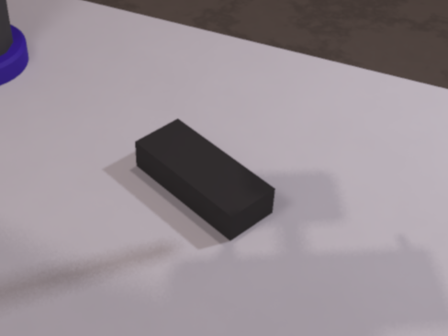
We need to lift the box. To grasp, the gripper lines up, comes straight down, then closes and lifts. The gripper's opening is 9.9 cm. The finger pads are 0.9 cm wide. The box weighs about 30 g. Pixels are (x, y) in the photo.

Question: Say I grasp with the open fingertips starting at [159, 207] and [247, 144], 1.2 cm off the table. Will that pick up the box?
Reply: Yes.
